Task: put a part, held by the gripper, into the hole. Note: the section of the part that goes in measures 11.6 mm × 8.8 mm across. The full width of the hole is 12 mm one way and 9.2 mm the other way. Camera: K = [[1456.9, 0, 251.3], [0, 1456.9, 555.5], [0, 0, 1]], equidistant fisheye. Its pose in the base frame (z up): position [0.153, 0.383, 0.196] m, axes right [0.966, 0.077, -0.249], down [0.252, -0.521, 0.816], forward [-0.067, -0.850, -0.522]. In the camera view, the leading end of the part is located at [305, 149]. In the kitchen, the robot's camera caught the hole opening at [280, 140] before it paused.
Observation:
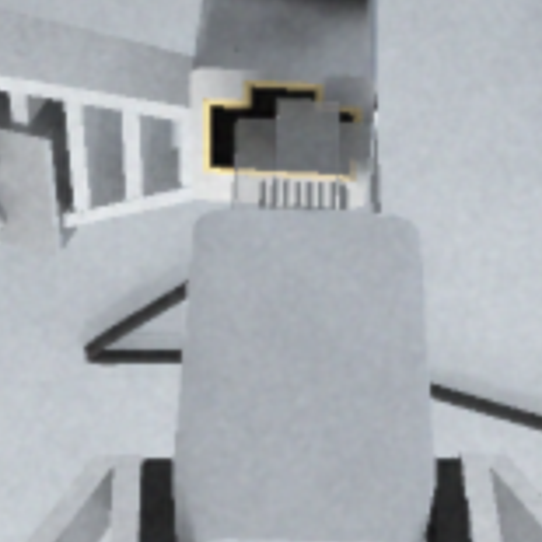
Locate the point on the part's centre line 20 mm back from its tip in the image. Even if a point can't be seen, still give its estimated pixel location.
[303, 318]

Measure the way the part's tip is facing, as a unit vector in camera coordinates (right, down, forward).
[0.03, -0.83, 0.56]

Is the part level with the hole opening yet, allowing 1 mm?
Yes

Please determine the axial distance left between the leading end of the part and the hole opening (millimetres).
0.3

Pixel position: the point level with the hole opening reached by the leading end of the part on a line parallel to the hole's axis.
[305, 146]

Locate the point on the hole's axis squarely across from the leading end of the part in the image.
[280, 142]

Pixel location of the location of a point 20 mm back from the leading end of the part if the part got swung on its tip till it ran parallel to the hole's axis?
[296, 317]

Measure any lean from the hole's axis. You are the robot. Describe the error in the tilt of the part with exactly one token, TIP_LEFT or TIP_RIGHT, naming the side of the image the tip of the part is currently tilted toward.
TIP_LEFT

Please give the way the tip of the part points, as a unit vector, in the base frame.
[-0.22, -0.04, -0.98]

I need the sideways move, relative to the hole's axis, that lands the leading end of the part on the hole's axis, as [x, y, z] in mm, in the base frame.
[-2.1, 0.4, 0.4]

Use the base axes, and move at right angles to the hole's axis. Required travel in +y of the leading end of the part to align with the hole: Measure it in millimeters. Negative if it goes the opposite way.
0.4
